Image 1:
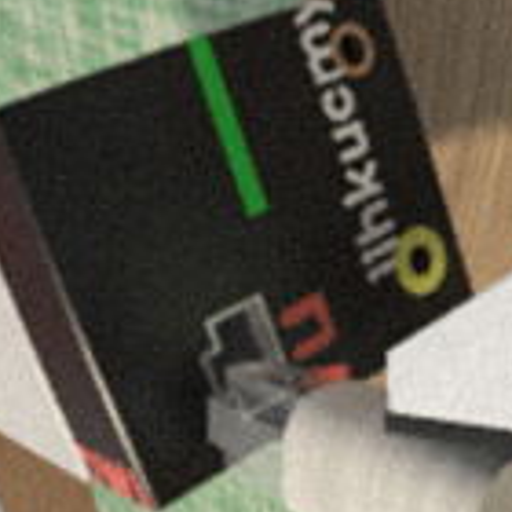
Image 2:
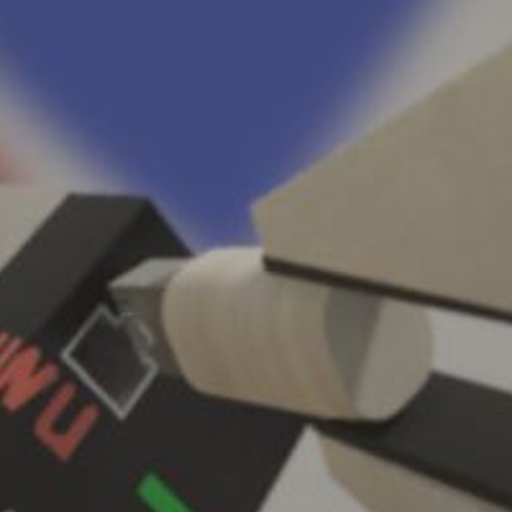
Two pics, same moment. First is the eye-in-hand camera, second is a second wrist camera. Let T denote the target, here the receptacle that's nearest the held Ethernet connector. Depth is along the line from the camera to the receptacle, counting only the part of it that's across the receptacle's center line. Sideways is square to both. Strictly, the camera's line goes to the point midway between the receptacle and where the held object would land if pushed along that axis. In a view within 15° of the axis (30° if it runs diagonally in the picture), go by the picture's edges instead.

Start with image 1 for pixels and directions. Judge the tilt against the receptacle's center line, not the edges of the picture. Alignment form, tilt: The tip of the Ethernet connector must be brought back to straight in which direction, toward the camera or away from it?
The tip must be brought back 4.7° away from the camera.

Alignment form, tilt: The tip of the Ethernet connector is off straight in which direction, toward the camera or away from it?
The tip is off straight by 4.7° toward the camera.

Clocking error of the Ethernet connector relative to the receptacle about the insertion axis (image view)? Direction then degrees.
CW 20.9 deg

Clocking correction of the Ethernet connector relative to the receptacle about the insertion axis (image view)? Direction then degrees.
CCW 20.9 deg

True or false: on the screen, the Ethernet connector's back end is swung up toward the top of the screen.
False

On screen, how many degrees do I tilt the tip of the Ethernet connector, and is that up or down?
6.5°, down

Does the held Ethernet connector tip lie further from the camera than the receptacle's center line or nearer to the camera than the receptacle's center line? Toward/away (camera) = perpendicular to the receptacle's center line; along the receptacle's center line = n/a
Nearer

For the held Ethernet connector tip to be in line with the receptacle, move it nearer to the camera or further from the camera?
Further

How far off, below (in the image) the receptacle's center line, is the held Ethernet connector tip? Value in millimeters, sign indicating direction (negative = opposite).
6.3

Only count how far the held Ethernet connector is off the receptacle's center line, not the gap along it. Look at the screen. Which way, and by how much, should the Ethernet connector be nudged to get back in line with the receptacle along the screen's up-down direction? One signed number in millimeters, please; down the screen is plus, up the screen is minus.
-6.3 mm
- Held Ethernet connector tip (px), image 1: [248, 411]
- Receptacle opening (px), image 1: [251, 357]
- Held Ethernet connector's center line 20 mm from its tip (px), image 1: [365, 463]
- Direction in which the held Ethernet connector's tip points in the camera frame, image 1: [-0.63, -0.16, 0.76]
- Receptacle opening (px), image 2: [112, 361]
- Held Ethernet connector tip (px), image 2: [146, 314]
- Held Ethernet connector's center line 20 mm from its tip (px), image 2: [243, 321]
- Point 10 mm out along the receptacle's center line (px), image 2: [159, 376]
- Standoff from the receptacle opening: 5.2 mm
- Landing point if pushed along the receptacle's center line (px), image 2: [122, 308]
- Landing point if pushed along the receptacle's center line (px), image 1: [225, 405]

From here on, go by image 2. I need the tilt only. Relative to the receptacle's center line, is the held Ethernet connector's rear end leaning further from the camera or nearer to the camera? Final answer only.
Nearer
